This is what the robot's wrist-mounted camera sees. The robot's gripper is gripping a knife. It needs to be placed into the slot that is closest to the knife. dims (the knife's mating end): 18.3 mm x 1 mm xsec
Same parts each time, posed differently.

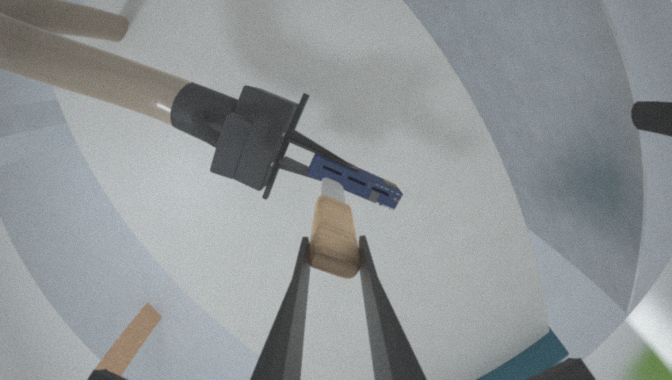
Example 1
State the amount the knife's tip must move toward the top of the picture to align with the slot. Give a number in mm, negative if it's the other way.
-3

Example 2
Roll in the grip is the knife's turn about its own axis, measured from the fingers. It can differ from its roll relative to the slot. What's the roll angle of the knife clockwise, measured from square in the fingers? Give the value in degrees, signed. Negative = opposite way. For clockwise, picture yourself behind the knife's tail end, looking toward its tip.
+26

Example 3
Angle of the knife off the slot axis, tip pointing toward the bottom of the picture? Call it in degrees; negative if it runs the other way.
0

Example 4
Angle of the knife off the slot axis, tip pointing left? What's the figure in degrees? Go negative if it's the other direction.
0

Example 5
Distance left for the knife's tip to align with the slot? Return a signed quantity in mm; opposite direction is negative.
0
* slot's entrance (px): (332, 170)

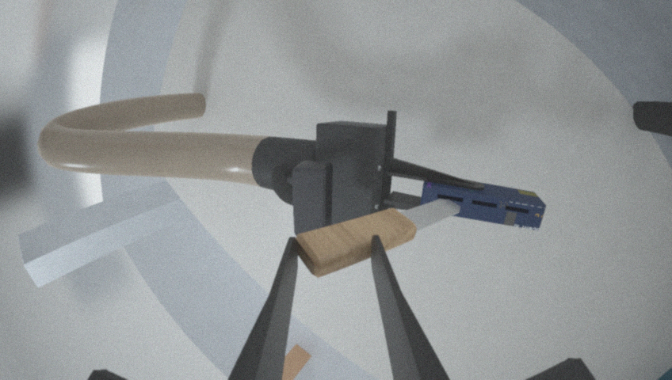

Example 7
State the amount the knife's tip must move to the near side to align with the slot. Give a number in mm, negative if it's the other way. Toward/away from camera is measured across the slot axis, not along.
+1

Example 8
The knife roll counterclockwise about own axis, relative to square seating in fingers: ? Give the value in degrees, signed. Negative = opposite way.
-14

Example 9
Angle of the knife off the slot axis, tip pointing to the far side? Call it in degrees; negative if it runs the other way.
+7

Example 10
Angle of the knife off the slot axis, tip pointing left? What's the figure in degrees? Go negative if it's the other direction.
-32

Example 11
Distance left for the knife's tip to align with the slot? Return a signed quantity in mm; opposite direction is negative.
+3
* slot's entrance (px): (450, 198)

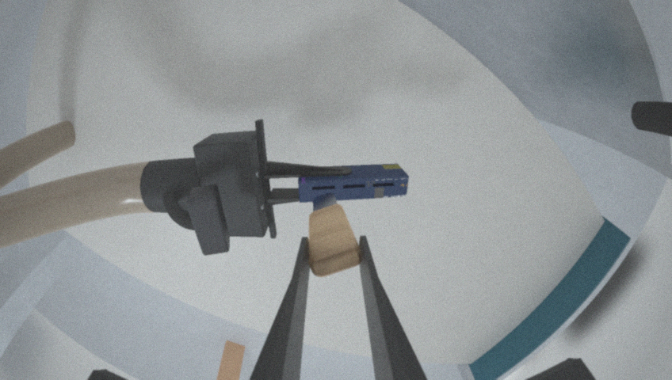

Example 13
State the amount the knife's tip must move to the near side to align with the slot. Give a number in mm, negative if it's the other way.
+1

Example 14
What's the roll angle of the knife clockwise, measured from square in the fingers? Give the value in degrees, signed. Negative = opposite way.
-17

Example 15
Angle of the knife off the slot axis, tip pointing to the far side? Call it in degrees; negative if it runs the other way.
+13

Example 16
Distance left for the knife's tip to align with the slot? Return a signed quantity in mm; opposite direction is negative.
-2
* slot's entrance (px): (323, 187)
